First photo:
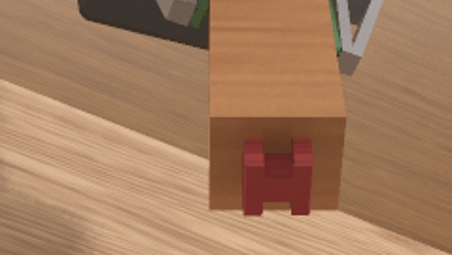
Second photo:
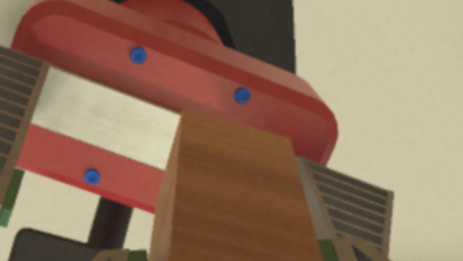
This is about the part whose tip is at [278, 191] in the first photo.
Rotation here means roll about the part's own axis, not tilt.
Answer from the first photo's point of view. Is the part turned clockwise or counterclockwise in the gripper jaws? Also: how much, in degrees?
Counterclockwise, 20°
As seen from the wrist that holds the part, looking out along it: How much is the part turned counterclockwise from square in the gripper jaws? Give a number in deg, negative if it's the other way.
-20
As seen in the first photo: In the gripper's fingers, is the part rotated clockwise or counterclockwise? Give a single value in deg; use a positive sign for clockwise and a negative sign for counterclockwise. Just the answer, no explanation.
-20
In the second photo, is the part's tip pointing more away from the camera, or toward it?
Away
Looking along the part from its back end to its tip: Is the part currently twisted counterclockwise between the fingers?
No
